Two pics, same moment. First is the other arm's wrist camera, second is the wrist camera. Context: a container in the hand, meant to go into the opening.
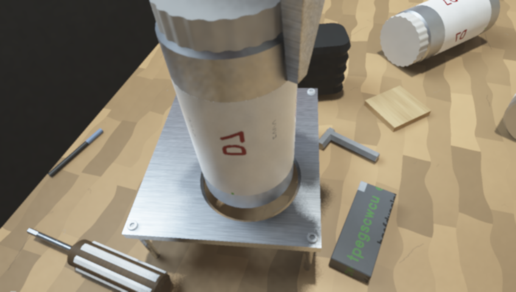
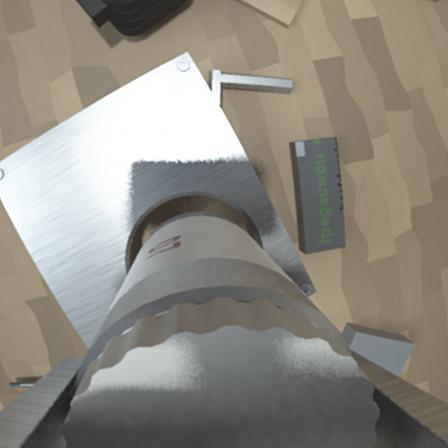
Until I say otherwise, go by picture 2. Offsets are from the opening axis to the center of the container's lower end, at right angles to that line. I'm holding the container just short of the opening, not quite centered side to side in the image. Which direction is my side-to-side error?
Rightward.
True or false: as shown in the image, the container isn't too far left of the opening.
True
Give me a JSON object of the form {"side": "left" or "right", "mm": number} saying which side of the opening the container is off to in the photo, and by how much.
{"side": "right", "mm": 1.4}
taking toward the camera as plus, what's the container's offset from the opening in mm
-2.8 mm
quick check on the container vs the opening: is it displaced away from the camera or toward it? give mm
away from the camera, 2.8 mm
